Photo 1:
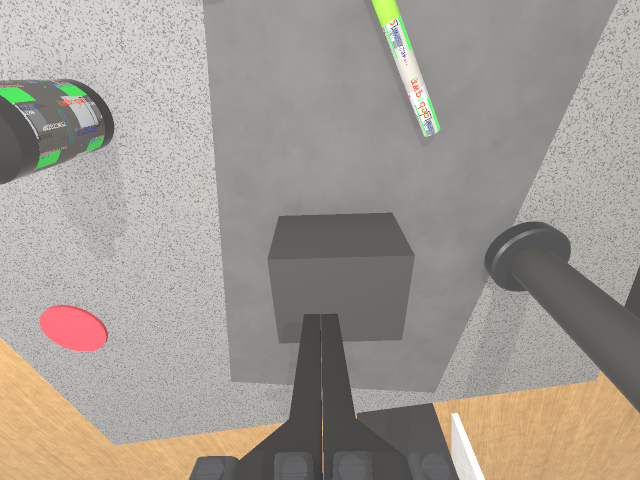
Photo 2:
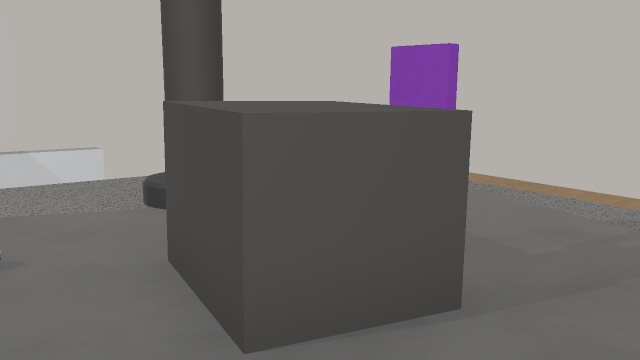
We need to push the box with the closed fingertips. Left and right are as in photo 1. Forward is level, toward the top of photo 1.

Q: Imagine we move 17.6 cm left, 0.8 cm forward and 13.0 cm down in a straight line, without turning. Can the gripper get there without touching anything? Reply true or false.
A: true
